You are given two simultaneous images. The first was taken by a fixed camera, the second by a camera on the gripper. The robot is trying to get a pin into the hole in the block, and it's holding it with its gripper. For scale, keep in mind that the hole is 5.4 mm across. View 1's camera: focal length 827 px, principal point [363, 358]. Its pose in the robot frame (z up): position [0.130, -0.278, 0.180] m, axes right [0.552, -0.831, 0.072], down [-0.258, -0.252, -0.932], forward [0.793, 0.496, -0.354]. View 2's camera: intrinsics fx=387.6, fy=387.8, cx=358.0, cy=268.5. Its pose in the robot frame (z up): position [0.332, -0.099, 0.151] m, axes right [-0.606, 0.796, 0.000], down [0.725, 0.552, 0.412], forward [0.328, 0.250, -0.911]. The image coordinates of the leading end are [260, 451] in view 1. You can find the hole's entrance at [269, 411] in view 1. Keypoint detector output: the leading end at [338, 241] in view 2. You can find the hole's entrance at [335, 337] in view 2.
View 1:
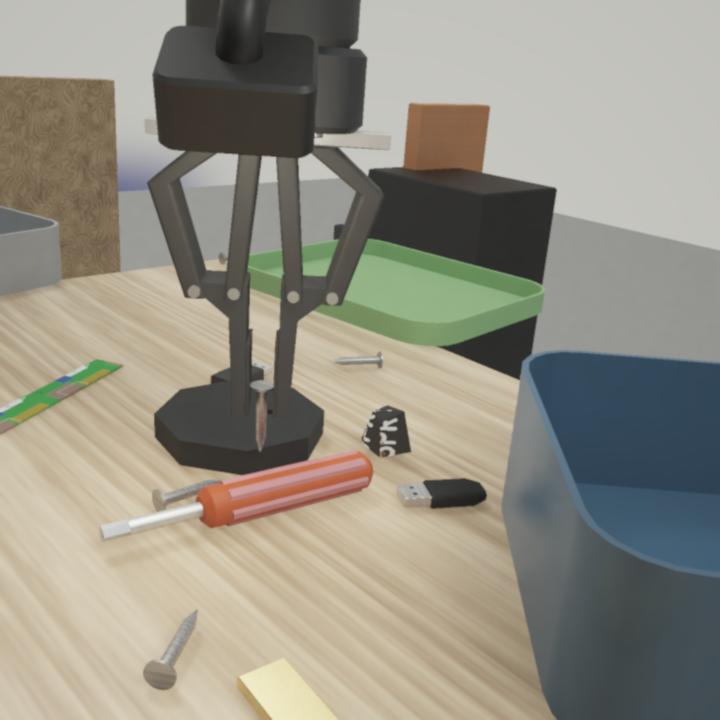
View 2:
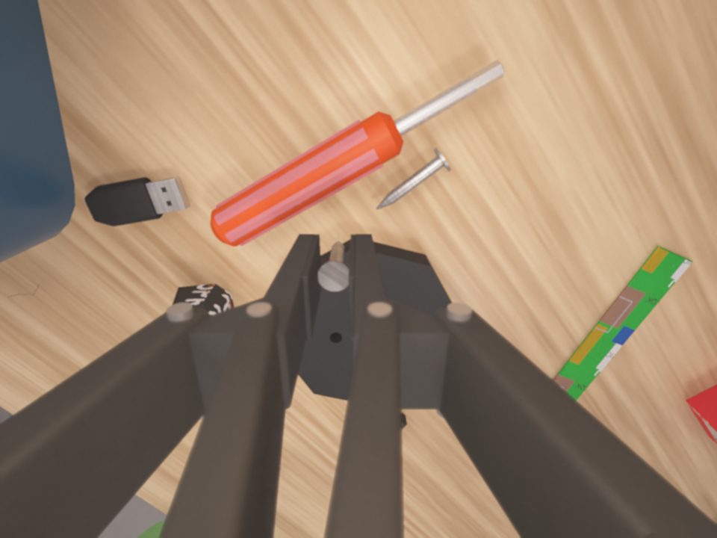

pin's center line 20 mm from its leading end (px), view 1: [261, 408]
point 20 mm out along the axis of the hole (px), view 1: [271, 373]
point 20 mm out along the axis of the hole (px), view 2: [333, 368]
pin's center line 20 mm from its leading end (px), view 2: [336, 262]
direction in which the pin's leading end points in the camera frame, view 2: [0.00, -0.41, 0.91]
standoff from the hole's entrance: 1.8 mm
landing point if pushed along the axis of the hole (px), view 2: [339, 239]
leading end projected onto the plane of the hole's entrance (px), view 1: [260, 454]
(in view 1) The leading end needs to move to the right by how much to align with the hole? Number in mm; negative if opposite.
+3.7
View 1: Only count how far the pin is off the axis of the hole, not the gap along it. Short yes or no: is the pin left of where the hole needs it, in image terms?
Yes
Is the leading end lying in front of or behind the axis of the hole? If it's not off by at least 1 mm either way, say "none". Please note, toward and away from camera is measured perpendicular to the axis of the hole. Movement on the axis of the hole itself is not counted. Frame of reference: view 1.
in front
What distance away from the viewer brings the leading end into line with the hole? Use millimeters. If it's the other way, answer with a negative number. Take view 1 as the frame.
+44.3
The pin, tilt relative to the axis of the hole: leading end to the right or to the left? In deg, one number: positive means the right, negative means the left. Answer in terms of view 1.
0.0
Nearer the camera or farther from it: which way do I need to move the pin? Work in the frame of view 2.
Farther from it.
